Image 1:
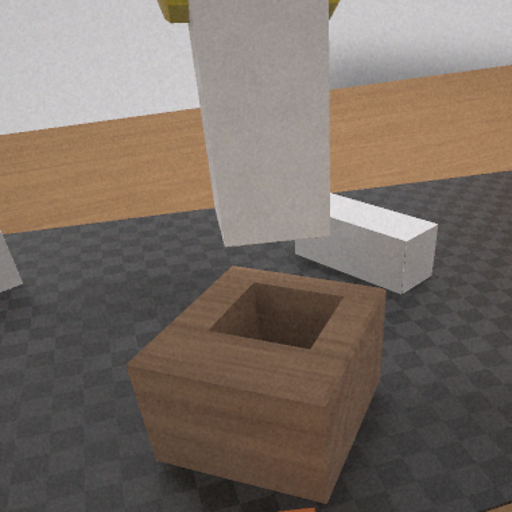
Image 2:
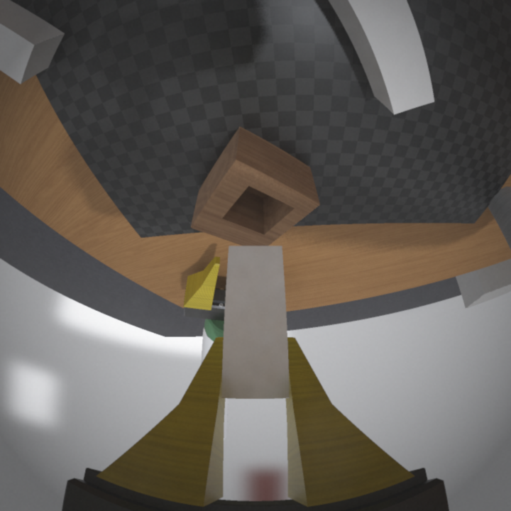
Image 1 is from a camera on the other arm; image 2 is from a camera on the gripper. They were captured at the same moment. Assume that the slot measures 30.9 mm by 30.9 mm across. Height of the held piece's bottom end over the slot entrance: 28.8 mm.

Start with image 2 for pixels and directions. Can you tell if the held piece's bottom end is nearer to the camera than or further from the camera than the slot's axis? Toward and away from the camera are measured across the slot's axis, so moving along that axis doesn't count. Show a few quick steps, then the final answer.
Image 2: leading end at (255, 259), slot at (257, 213)
Image 1: leading end at (269, 222), slot at (279, 312)
Let g be the gap along the axis, d the offset away from image 2's camera, and s the offset to the right in image 2
s ≈ -1.2 mm
In image 2 it looks 24.0 mm out along the axis: 0.74 g + 0.67 d = 24.0
In image 1 it looks 23.0 mm out along the axis: 0.87 g - 0.49 d + 0.07 s = 23.0
Solving: g = 28.8 mm, d = 4.0 mm
Answer: further
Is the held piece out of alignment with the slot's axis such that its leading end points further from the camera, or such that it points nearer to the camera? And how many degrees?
0 degrees
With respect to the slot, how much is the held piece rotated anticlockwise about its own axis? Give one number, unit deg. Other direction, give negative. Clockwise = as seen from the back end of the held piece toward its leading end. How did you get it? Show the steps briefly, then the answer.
Across its leading end, its midline runs from (231, 259) to (279, 259)
Matched to the slot, that would run from (234, 252) to (274, 265)
So it's rolled about 33° anticlockwise
Answer: +33
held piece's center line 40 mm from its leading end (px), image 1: (254, 32)
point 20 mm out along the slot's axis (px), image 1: (274, 248)
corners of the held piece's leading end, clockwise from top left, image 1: (215, 209), (307, 201), (330, 236), (224, 247)
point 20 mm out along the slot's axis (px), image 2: (257, 241)
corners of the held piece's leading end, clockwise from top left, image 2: (228, 245), (281, 245), (277, 270), (233, 270)
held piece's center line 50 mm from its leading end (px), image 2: (255, 356)
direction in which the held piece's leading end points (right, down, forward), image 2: [0.00, -0.86, 0.52]
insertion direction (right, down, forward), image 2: [0.00, -0.86, 0.52]
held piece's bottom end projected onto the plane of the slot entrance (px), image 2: (255, 217)
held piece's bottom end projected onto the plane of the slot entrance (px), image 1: (277, 319)
